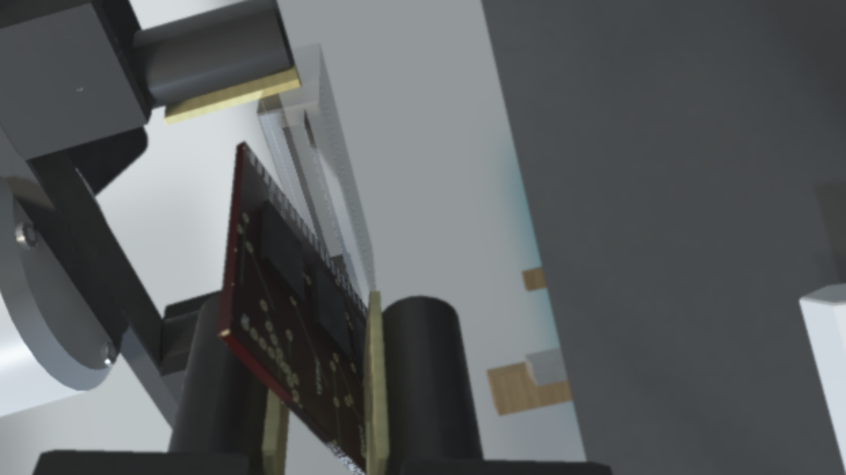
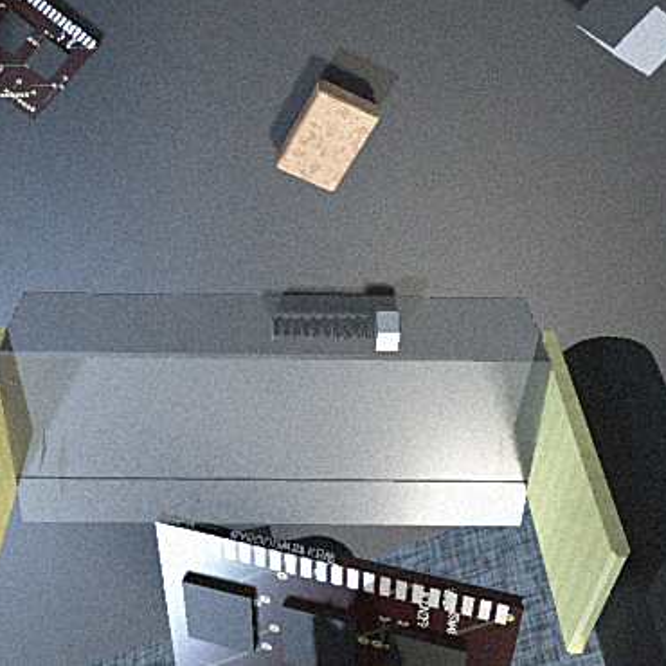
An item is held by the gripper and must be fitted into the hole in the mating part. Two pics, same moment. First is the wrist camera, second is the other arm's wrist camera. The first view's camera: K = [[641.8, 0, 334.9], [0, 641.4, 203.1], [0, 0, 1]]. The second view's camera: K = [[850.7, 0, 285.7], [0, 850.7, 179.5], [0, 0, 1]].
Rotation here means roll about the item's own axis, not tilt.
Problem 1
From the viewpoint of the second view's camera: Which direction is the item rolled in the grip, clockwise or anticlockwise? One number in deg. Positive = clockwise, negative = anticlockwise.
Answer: 30
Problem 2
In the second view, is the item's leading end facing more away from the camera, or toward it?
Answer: toward
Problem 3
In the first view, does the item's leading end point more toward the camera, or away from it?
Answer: away
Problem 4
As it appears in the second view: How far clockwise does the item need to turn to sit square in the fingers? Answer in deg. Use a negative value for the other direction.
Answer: -30
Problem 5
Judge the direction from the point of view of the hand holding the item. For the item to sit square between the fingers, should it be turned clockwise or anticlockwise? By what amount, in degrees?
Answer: clockwise, 30°
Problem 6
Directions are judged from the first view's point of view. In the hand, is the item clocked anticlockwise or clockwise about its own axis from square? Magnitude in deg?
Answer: anticlockwise, 30°
